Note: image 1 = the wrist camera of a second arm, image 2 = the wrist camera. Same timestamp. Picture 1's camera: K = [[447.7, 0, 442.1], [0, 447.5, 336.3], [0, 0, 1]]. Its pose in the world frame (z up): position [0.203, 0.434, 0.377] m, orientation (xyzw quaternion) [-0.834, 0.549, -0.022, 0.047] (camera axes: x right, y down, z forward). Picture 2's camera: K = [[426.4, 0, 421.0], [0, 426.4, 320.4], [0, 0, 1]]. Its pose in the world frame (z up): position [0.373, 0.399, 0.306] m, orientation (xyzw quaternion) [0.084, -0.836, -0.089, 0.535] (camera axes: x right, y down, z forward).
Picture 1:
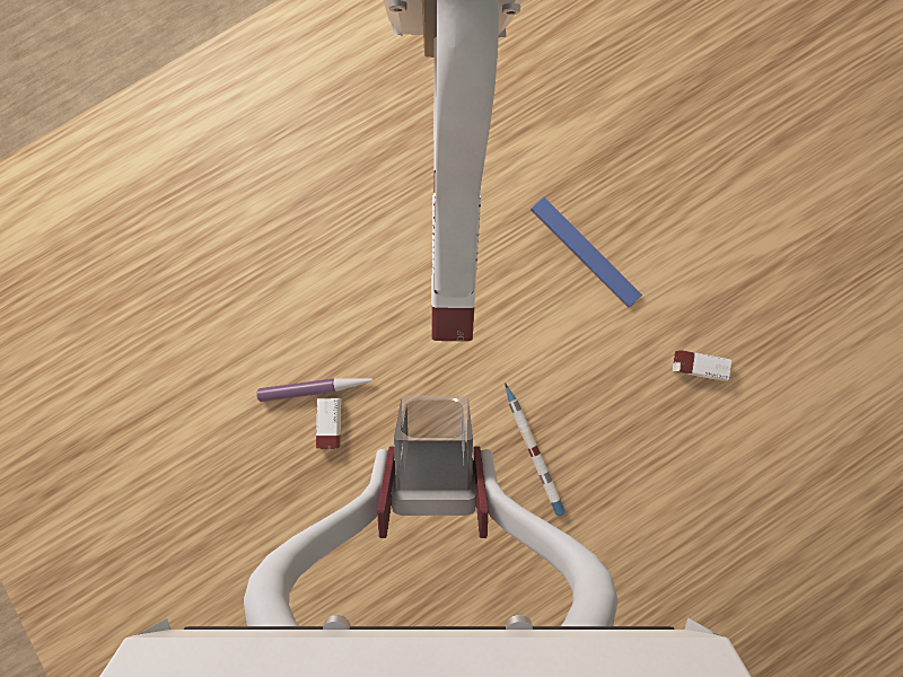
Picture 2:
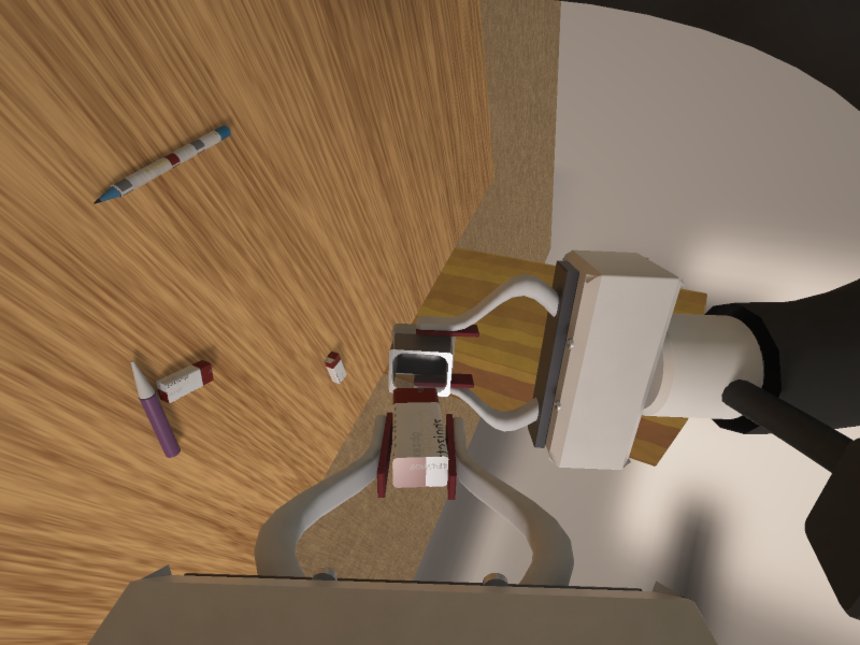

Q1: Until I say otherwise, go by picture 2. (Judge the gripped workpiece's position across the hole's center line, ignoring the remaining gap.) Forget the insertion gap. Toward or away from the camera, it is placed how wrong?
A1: Too much toward the camera
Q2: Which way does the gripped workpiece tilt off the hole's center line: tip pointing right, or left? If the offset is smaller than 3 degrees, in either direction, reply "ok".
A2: Left
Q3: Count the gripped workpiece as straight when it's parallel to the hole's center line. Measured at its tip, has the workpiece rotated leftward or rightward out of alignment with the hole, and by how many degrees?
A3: Leftward, 7°
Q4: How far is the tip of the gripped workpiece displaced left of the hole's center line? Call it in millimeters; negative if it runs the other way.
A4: 0.7
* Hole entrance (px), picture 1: [434, 415]
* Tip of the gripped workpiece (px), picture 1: [451, 328]
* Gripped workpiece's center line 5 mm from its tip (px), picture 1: [451, 313]
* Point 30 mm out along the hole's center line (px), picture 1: [433, 327]
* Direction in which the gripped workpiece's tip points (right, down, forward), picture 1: [-0.02, 0.90, 0.44]
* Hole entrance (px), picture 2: [419, 373]
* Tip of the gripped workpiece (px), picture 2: [414, 400]
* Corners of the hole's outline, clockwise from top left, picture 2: [393, 353], [447, 357], [445, 392], [393, 389]
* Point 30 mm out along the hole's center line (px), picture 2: [415, 412]
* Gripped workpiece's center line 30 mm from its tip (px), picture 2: [419, 451]
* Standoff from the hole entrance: 29.7 mm
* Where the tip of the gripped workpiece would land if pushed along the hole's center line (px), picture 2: [419, 363]
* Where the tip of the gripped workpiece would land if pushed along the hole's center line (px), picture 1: [450, 415]
